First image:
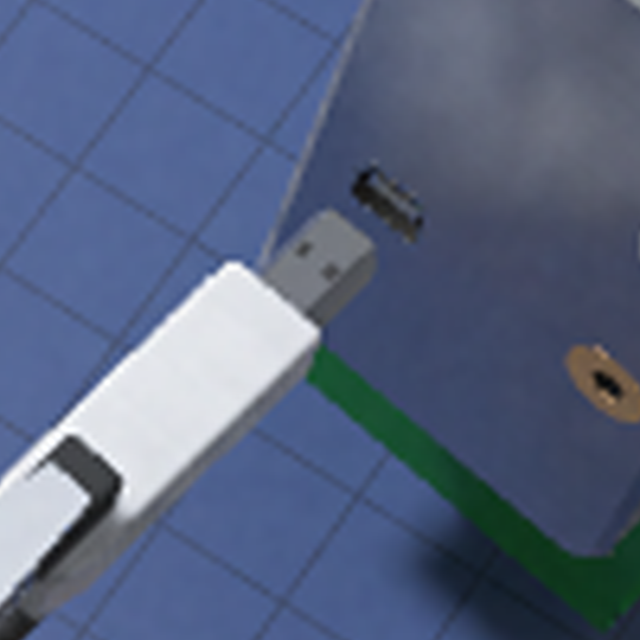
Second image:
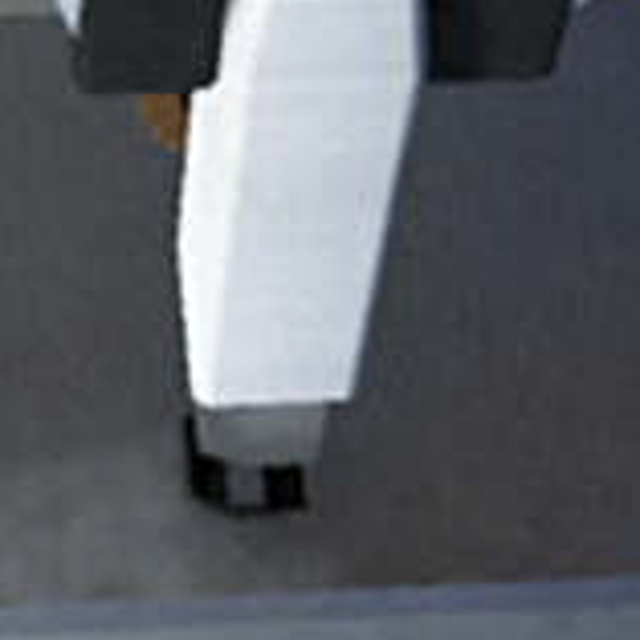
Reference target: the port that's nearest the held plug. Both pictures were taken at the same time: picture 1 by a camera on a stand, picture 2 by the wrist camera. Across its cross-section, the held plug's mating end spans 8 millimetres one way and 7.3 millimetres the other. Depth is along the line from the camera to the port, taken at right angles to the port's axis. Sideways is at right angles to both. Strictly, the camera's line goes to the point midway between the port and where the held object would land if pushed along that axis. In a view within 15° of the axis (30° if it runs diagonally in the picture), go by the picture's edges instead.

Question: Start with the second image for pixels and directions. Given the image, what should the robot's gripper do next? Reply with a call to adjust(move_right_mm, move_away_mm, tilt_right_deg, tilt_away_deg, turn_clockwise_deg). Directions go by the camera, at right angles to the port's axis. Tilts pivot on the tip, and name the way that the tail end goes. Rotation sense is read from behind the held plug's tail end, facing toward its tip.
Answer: adjust(-0.1, 0.1, 0, 0, 0)
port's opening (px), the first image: [389, 202]
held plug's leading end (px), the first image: [347, 240]
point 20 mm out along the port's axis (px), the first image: [260, 326]
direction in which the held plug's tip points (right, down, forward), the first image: [0.71, -0.63, 0.30]
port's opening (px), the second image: [243, 454]
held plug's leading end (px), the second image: [252, 410]
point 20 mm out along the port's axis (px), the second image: [269, 301]
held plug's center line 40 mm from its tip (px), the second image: [307, 50]
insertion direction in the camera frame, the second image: [-0.04, 0.57, 0.82]
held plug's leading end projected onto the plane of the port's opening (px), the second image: [244, 456]
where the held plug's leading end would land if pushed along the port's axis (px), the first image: [387, 201]
